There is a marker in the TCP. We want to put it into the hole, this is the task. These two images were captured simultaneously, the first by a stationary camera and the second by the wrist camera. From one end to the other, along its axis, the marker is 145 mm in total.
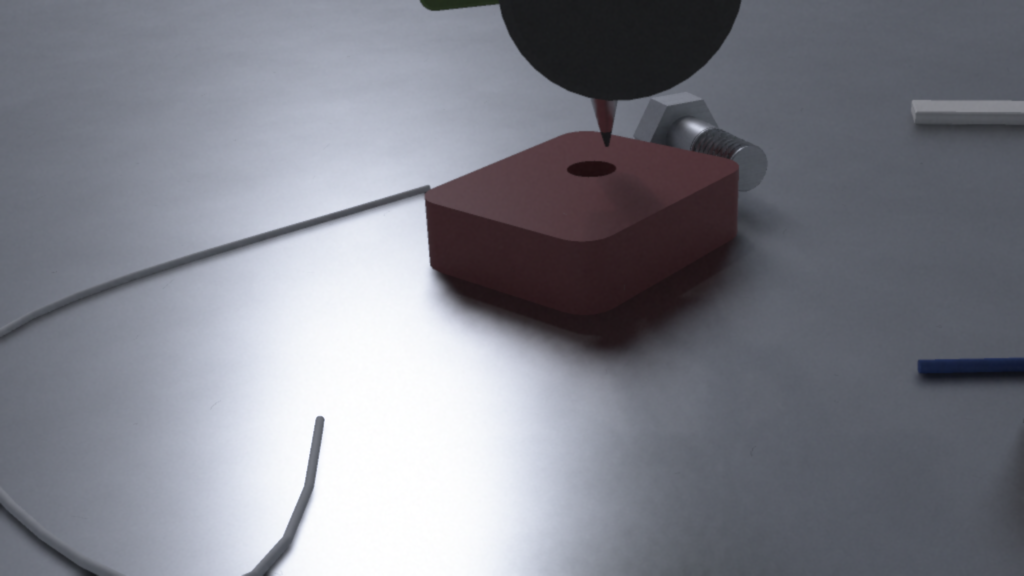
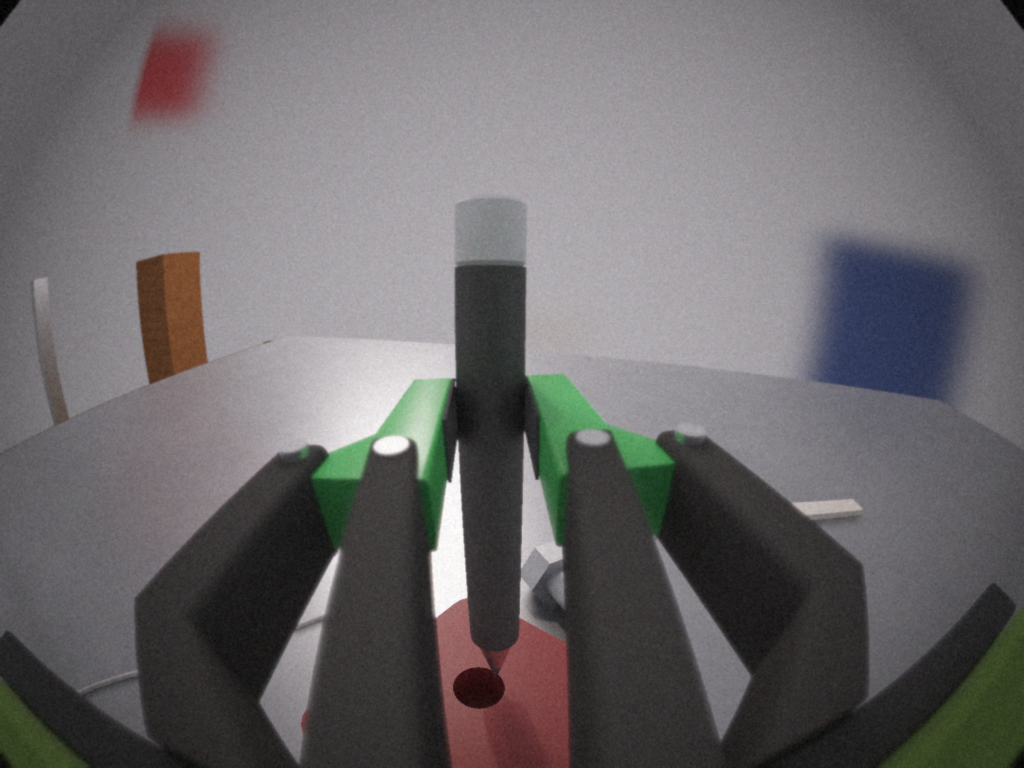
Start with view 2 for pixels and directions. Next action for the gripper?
Swing the marker's tail end 2° right and 4° to the near side, pivoting on its bottom. Move the marker 6.1 mm left and 1.9 mm to the near side. Then slide it straight in.
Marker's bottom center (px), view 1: x=607, y=146
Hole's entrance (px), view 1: x=591, y=168
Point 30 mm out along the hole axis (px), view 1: x=589, y=92
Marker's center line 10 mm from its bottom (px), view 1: x=605, y=120
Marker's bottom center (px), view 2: x=495, y=673
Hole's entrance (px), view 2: x=478, y=687
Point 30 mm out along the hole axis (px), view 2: x=478, y=645
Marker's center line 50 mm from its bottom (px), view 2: x=493, y=576
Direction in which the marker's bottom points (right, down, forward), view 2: [-0.01, 0.97, 0.24]
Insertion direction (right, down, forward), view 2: [-0.05, 0.95, 0.31]
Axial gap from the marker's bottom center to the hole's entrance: 8.2 mm
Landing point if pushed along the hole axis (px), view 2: x=495, y=683
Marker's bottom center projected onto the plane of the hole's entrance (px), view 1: x=607, y=166
